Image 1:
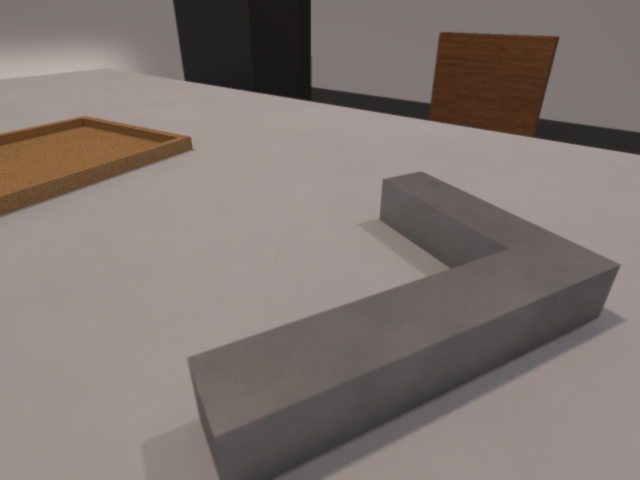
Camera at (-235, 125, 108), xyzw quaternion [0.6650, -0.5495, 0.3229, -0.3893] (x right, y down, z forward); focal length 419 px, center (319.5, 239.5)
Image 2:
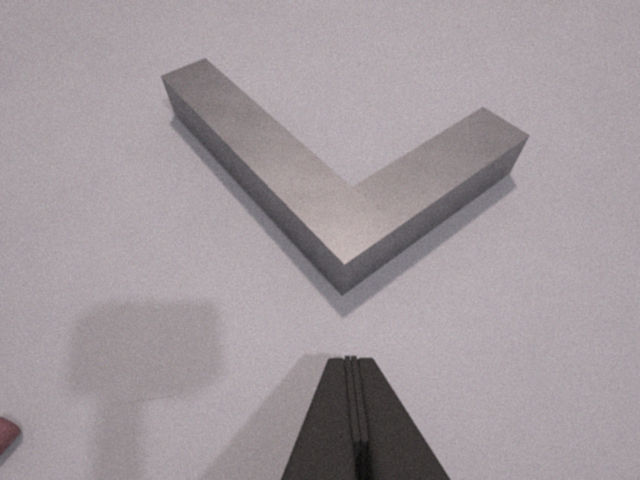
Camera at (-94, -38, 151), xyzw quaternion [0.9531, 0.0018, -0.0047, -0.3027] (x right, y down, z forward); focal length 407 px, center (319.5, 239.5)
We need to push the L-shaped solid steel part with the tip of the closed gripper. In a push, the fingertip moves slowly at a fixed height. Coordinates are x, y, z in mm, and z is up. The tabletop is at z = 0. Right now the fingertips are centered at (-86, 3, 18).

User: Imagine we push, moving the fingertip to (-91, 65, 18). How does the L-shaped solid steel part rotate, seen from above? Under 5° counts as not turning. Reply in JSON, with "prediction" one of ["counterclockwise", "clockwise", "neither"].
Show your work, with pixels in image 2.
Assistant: The push goes from (350, 374) to (331, 221).
In image 2, it goes mostly up.
The center of mass is at (324, 166). Projected to the push's height, it's at (324, 157).
The push's line passes through the center of mass.
Pushing up, through the center of mass, slides it with almost no turn.
Answer: {"prediction": "neither"}
